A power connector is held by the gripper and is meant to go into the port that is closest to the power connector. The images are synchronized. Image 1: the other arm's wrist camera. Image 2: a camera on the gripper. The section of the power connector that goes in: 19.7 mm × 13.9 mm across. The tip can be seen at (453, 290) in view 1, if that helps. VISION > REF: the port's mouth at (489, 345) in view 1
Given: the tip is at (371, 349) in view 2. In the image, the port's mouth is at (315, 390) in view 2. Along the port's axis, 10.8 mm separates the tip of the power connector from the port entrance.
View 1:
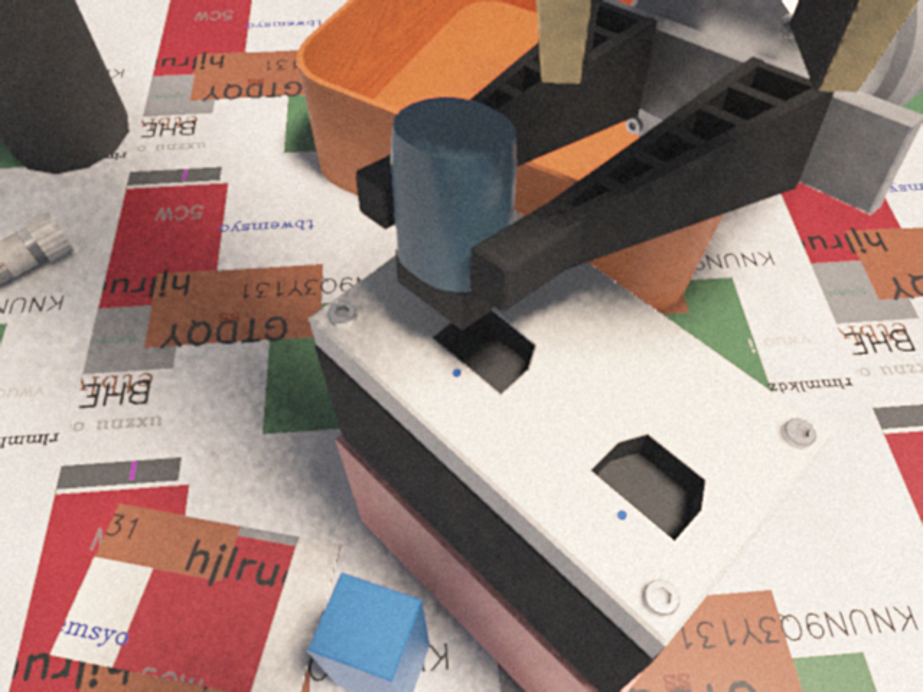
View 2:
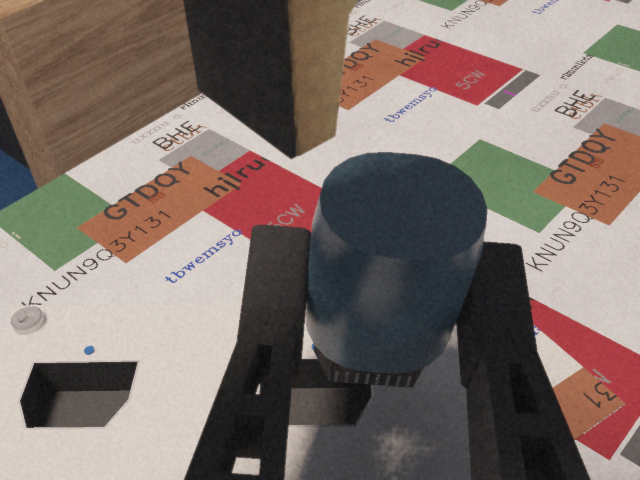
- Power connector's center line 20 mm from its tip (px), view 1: (453, 212)
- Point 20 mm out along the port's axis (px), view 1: (492, 289)
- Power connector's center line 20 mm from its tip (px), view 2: (386, 281)
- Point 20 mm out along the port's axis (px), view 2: (307, 318)
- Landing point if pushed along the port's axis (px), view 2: (371, 386)
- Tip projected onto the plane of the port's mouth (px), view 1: (453, 320)

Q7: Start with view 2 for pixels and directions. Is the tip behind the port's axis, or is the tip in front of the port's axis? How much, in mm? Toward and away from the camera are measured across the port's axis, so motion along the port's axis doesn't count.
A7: 0.2 mm behind

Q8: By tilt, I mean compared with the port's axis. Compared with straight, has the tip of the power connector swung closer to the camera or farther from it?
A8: farther

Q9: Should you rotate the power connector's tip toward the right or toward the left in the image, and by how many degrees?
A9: Toward the right, 7°

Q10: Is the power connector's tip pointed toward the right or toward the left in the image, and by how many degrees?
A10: Toward the left, 7°

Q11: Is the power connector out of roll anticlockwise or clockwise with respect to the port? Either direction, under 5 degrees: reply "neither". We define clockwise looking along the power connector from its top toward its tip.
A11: neither
